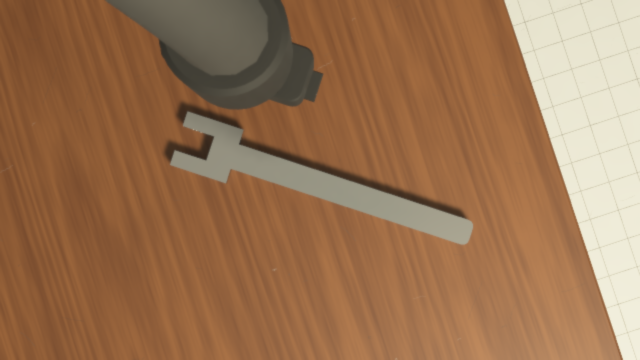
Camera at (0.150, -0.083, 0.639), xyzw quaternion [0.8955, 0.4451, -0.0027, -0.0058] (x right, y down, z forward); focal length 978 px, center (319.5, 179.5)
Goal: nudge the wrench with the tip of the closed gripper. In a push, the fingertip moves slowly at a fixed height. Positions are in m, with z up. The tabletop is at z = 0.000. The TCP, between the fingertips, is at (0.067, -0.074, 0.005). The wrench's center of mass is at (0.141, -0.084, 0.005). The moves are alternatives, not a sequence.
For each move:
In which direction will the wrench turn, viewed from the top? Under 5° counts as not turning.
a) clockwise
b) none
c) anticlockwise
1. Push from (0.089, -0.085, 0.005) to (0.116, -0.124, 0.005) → c
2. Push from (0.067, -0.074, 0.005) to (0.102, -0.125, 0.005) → c
